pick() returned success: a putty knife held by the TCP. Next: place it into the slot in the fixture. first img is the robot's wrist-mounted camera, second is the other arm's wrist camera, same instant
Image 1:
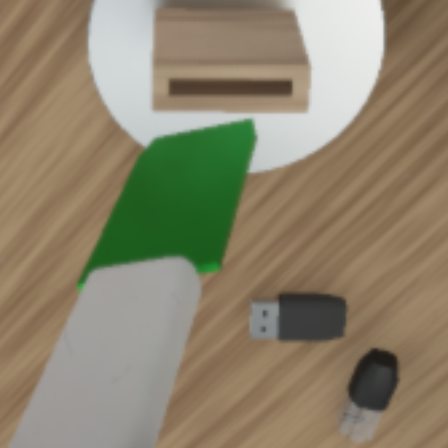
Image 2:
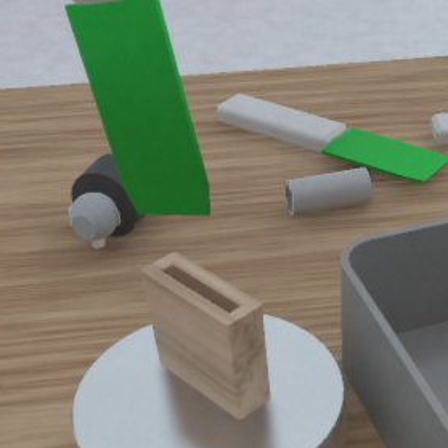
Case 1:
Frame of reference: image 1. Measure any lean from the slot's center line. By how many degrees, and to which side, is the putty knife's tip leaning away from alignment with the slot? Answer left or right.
12 degrees, right
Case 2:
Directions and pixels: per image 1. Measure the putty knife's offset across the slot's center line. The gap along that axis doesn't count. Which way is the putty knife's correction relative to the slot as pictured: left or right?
Right
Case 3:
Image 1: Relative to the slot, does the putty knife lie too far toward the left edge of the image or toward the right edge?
It lies too far toward the left edge.
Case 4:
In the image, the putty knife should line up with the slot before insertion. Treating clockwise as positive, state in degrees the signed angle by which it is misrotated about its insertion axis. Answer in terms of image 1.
-19°
